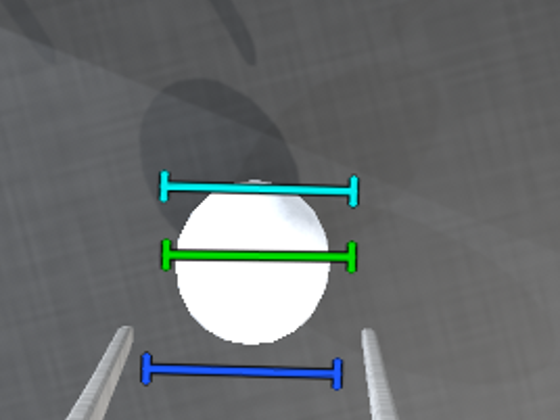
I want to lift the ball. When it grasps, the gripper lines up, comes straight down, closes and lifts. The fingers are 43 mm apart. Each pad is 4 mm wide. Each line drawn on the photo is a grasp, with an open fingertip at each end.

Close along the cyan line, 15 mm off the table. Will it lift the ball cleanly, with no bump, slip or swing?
No.
